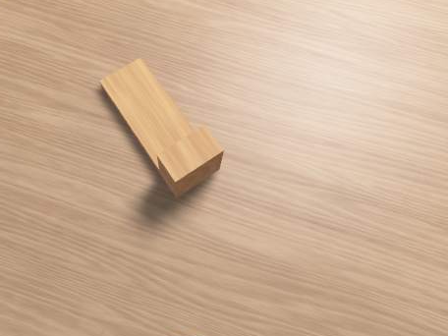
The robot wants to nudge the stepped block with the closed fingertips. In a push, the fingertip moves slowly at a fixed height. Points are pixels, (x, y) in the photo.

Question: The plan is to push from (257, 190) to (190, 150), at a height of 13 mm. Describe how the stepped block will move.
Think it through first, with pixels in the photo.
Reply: In the photo, it goes mostly left.
The center of mass is at (170, 138).
The push's line passes through the center of mass.
Pushing left, through the center of mass, slides it with almost no turn.
Answer: It slides along with almost no turn.
